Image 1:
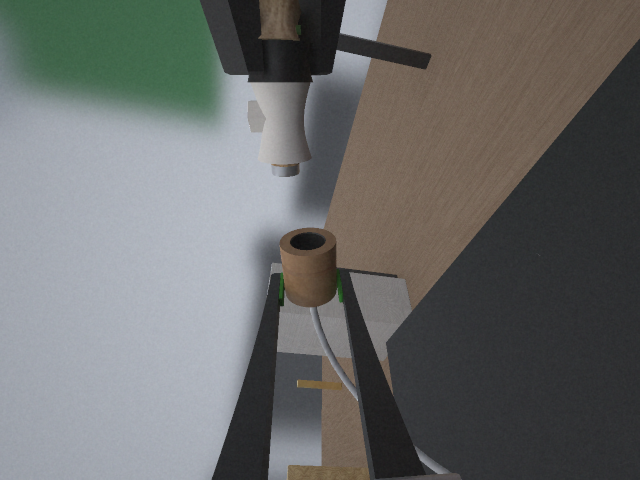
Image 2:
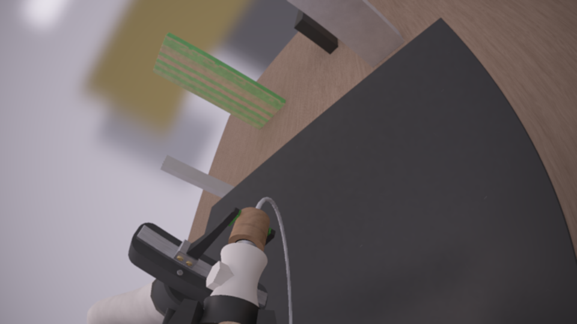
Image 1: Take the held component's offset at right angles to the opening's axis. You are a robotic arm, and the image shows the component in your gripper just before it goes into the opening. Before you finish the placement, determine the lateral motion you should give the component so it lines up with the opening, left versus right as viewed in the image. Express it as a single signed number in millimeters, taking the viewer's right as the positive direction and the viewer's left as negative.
+6 mm

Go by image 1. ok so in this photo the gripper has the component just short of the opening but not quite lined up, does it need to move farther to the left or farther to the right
farther to the right

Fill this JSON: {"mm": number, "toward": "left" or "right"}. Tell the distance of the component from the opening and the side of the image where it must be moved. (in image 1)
{"mm": 6, "toward": "right"}

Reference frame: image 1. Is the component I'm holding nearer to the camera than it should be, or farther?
It's farther than it should be.

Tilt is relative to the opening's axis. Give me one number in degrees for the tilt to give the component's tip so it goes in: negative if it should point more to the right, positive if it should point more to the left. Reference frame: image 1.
-2°

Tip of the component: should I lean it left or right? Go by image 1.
Right.

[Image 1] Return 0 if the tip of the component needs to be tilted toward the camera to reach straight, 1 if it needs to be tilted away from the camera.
1

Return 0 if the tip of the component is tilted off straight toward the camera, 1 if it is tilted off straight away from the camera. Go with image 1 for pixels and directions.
0

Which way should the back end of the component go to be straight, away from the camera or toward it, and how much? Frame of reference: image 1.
Toward the camera, 2 degrees.
